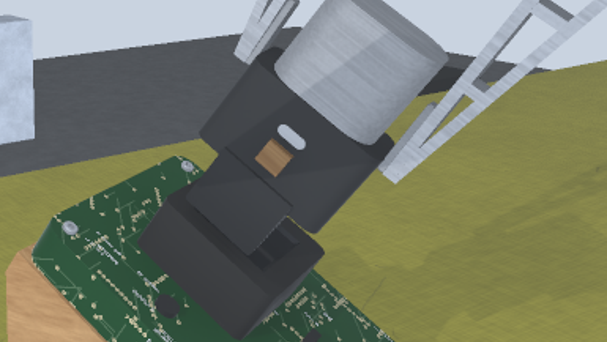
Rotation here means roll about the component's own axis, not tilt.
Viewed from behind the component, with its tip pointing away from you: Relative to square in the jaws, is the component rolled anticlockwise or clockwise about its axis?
Anticlockwise
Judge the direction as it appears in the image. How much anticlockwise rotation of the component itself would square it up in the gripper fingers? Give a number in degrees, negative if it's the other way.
-4
